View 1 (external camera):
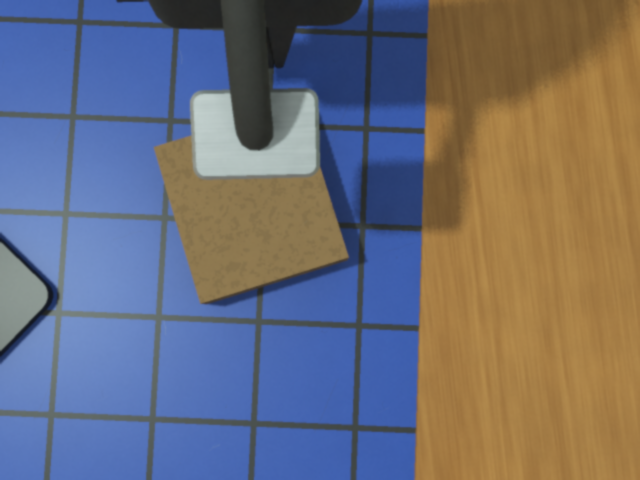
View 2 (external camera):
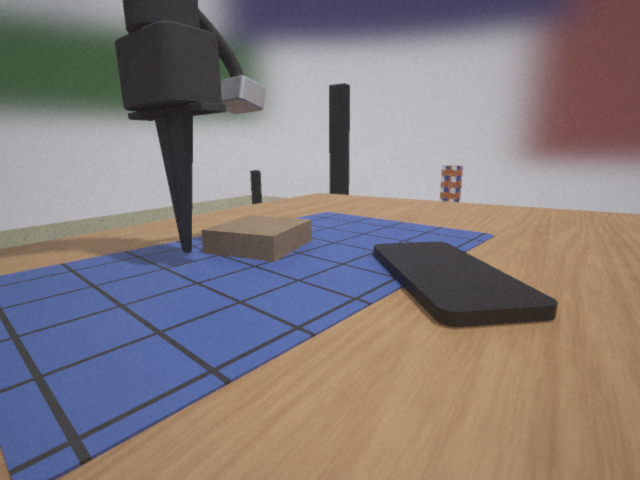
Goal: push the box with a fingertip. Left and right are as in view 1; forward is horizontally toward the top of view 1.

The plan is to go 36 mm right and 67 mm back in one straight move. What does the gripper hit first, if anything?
The box
